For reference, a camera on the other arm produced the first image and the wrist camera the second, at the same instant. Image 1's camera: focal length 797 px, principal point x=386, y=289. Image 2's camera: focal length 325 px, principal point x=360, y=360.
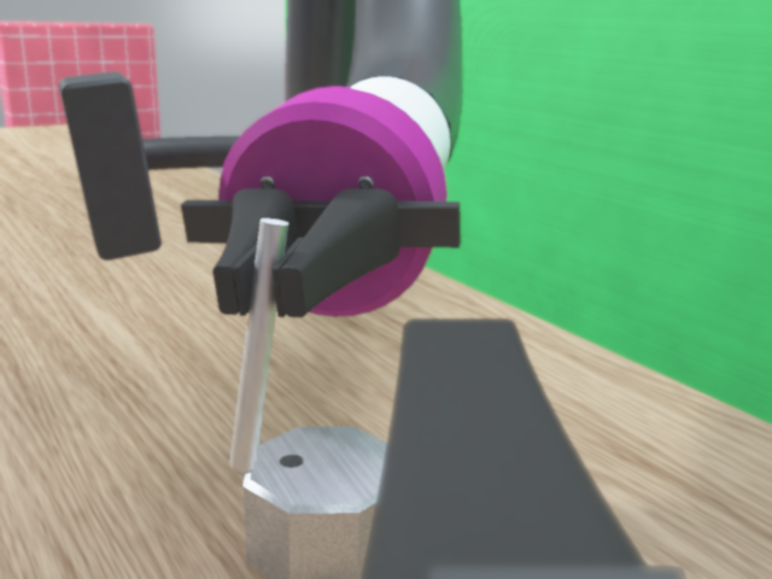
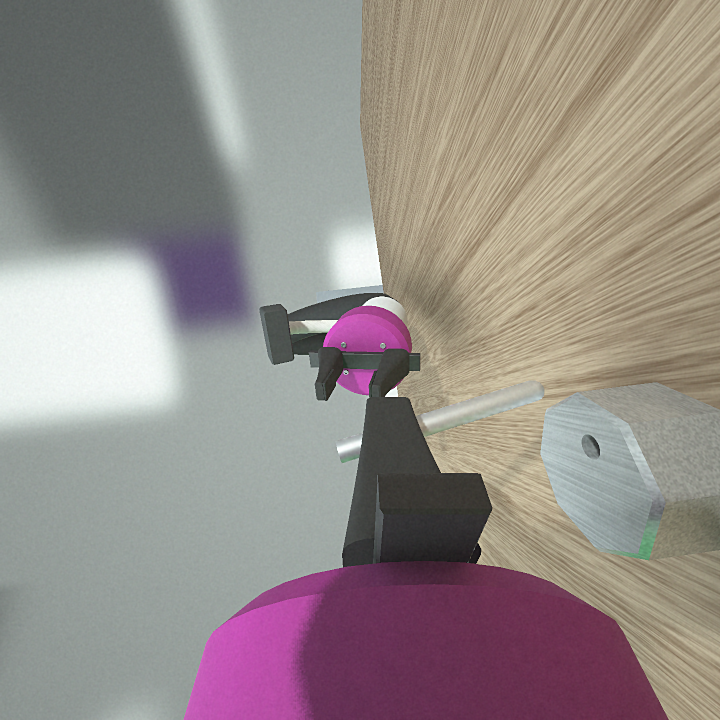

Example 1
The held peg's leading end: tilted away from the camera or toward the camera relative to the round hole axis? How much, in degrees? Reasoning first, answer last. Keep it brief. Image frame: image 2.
If it were straight, the held peg would be seen about 60° from end-on
It's seen about 59° from end-on
Its back end leans 60 - 59 = 1° toward the camera, so its leading end points away from the camera
So: Away, 1°

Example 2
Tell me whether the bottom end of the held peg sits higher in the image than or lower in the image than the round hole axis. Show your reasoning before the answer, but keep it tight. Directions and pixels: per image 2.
Leading end at x=541, y=387, round hole at x=590, y=446
Gap along the axis ≈ 6.7 mm
Pushed straight in, it lands at x=560, y=385
Its miss has a component of 65.1 px up in the image
Scale that way ≈ 3.05 px/mm
Offset = 65.1 / 3.05 = 21.3 mm
So: Higher

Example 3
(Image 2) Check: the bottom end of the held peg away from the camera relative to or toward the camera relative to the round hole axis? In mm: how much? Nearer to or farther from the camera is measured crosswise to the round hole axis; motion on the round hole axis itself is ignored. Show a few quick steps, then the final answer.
Image 2: leading end at x=541, y=387, round hole at x=590, y=446
Image 1: leading end at x=241, y=473, round hole at x=291, y=461
Let g be the gap along the axis, d the offset away from image 2's camera, and s the offset downward in image 2
s ≈ -21.4 mm
In image 2 it looks 8.1 mm out along the axis: 0.82 g + 0.56 d + 0.06 s = 8.1
In image 1 it looks -3.1 mm out along the axis: 0.85 g - 0.45 d + 0.27 s = -3.1
Solving: g = 6.8 mm, d = 6.8 mm
So: Away, 6.8 mm

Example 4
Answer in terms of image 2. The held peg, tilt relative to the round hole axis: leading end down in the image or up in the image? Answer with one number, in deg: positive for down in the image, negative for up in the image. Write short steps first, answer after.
Leading end at x=541, y=387
50 mm back along its center line: x=410, y=429
If it were straight, that would be at x=404, y=404
The difference has a component of 25.3 px down in the image
At about 2.91 px/mm, that's 25.3 / 2.91 = 8.7 mm
Its back end leans asin(8.7 / 50) = 10° that way, so its leading end points up in the image
So: -10
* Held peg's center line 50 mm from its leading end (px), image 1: x=262, y=311
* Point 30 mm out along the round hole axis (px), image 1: x=290, y=376
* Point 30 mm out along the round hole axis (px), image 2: x=500, y=458
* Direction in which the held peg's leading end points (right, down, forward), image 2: [0.96, -0.28, 0.09]
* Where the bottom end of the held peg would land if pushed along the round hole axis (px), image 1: x=242, y=493

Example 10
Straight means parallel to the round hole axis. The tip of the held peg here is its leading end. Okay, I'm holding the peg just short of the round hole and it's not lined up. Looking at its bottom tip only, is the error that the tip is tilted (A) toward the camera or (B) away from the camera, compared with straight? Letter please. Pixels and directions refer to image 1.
A
